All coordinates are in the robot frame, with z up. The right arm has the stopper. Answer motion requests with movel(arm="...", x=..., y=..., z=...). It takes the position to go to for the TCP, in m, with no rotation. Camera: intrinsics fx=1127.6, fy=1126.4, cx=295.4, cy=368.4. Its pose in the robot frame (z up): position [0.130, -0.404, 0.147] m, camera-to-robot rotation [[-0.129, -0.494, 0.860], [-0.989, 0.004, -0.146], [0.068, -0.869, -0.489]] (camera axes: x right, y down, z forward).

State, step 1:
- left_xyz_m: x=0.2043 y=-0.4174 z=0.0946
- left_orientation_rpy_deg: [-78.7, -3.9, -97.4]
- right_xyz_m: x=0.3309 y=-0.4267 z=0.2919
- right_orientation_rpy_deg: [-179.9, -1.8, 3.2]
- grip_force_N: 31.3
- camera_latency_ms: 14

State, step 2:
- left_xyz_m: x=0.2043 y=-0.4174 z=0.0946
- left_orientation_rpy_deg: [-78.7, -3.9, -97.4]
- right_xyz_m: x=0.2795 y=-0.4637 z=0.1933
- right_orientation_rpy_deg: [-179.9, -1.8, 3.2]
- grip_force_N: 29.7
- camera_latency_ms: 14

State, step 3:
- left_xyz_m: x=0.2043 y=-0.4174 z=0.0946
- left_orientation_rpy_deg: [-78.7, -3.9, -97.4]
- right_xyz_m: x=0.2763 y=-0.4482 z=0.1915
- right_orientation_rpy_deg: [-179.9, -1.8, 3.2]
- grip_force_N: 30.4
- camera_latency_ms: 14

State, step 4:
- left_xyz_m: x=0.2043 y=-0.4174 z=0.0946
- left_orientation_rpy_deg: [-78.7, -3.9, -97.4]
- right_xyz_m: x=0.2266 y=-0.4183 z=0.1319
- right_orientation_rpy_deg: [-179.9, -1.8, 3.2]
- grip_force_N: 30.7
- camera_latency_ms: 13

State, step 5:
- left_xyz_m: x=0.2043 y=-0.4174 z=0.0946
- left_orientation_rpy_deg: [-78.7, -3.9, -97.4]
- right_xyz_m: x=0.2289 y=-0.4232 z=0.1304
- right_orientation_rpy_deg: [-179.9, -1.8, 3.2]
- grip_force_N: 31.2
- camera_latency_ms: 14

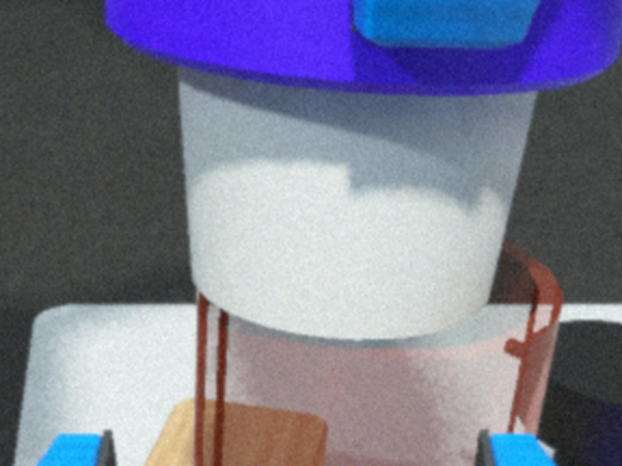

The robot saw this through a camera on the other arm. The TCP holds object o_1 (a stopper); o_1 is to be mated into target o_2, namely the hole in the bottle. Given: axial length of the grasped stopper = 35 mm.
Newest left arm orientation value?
[-78.7, -3.9, -97.4]

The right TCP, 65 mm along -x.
movel(arm="right", x=0.1639, y=-0.4232, z=0.1304)

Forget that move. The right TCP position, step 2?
x=0.2795 y=-0.4637 z=0.1933

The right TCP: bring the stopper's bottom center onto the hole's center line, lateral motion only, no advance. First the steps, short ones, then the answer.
Now at x=0.2289 y=-0.4232 z=0.1304
Move by x=0.0027 y=-0.0045 z=0.0000
x: 0.2289 + 0.0027 = 0.2316
y: -0.4232 - 0.0045 = -0.4277
z: 0.1304 + 0.0000 = 0.1304
Final answer: movel(arm="right", x=0.2316, y=-0.4277, z=0.1304)
